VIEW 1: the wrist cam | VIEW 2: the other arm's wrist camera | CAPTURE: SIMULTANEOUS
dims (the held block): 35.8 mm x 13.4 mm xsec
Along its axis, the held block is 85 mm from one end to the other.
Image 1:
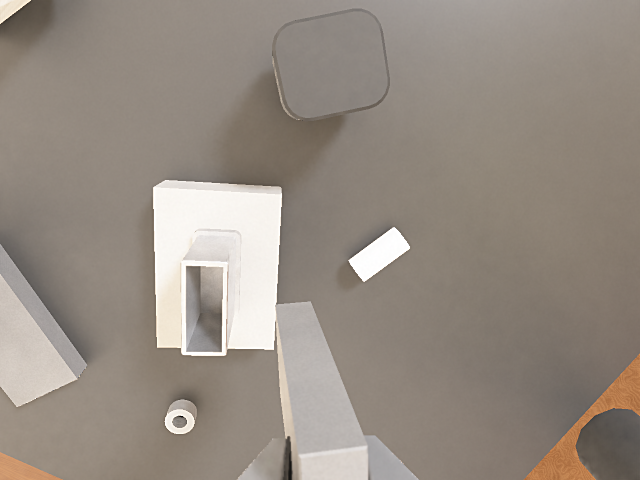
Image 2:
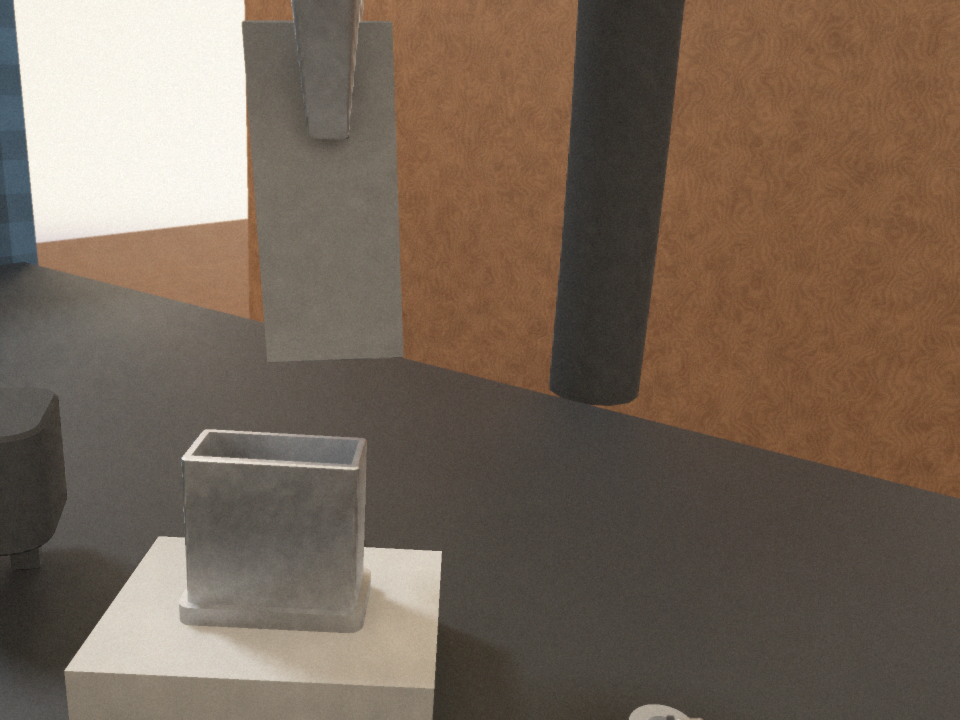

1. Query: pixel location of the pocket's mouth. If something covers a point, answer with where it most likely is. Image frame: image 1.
(204, 310)
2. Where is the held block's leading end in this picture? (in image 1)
(295, 347)
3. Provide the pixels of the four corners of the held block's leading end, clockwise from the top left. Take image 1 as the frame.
(276, 305), (309, 302), (313, 387), (281, 390)
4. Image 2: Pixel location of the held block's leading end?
(337, 354)
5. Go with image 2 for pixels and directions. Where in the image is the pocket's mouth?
(278, 447)
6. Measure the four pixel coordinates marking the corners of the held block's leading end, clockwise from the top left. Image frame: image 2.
(275, 351), (400, 347), (401, 358), (269, 363)
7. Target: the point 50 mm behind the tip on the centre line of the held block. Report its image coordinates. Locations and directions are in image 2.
(327, 167)
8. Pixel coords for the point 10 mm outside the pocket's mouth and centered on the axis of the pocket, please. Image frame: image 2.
(277, 408)
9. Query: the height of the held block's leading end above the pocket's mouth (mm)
12.5 mm
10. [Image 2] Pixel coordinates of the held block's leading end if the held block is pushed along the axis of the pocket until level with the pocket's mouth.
(336, 397)
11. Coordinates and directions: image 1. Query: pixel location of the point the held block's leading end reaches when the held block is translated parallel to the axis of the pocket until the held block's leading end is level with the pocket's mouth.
(293, 331)
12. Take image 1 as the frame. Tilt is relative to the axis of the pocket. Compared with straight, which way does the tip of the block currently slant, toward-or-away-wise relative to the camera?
Away from the camera
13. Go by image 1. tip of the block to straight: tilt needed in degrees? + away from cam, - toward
-4°
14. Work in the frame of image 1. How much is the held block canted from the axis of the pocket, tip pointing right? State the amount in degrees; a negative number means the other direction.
-2
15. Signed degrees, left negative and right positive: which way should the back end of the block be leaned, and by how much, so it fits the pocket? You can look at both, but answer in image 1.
-2°
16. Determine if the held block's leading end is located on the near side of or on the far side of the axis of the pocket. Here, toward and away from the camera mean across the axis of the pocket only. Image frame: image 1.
far side
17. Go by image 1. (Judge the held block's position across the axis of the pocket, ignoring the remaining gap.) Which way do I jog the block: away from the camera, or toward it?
toward
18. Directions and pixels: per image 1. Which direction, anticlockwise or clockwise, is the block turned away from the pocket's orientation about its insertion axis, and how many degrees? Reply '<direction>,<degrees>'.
anticlockwise,6
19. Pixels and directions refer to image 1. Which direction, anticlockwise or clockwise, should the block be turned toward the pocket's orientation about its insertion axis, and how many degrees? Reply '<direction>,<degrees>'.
clockwise,6
